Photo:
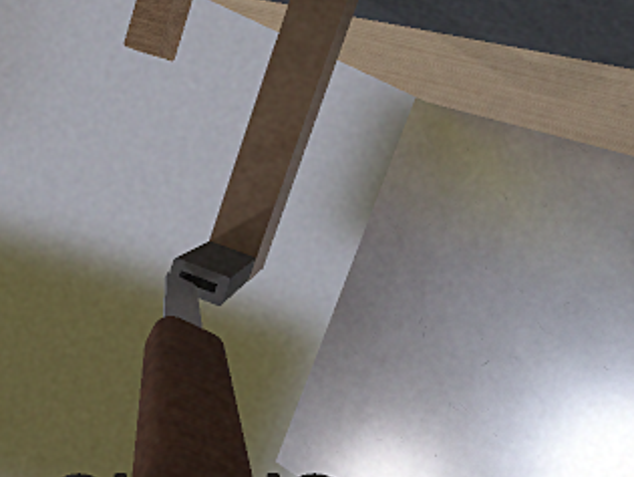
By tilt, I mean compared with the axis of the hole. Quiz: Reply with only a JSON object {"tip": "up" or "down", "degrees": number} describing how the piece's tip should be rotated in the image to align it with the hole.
{"tip": "down", "degrees": 4.6}
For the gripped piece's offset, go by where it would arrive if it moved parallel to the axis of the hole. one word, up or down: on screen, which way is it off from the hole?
up
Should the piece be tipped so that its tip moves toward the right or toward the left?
Its tip should move toward the right.
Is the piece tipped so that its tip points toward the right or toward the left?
Its tip points toward the left.
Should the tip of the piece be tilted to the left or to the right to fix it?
The tip should be tilted to the right.
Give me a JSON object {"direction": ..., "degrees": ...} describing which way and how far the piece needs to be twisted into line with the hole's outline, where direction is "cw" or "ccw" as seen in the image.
{"direction": "ccw", "degrees": 8.4}
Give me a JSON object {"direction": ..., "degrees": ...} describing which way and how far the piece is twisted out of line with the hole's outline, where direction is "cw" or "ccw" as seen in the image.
{"direction": "cw", "degrees": 8.4}
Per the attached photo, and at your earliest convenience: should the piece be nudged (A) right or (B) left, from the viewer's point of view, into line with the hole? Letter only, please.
A
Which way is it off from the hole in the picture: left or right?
Left
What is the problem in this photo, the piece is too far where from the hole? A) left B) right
A
